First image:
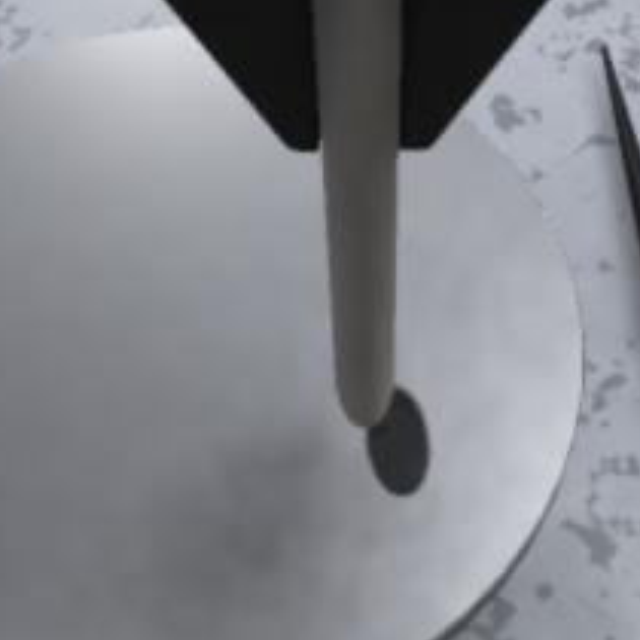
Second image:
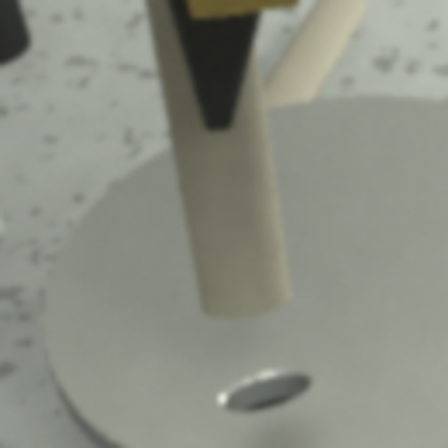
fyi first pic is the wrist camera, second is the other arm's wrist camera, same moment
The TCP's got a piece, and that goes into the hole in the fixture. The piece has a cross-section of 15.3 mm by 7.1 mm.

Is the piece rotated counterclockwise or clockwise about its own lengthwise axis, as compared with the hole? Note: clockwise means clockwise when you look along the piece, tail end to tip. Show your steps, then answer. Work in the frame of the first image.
Across its tip, its midline runs from (343, 377) to (386, 377)
Matched to the hole, that would run from (343, 379) to (385, 375)
So it's rolled about 5° clockwise
=> Clockwise
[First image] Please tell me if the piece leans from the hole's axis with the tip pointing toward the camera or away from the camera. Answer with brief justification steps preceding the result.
Tip at (364, 377)
50 mm back along its center line: (358, 56)
If it were straight, that would be at (367, 77)
The difference has a component of 20.7 px away from the camera
At about 8.99 px/mm, that's 20.7 / 8.99 = 2.3 mm
Its tail end leans asin(2.3 / 50) = 3° that way, so its tip points toward the camera
=> Toward
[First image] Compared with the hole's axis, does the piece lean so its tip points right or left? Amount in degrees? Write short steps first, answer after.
Tip at (364, 377)
50 mm back along its center line: (358, 56)
If it were straight, that would be at (367, 77)
The difference has a component of 10.3 px left
At about 11.97 px/mm, that's 10.3 / 11.97 = 0.9 mm
Its tail end leans asin(0.9 / 50) = 1° that way, so its tip points right
=> Right, 1°
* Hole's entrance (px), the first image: (397, 439)
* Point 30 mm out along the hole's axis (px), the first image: (405, 315)
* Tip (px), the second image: (247, 307)
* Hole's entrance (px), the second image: (266, 391)
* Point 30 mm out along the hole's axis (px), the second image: (237, 263)
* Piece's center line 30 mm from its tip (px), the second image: (224, 165)
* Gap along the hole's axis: 16.3 mm
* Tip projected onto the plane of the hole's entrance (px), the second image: (262, 374)
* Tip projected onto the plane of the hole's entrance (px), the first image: (364, 439)
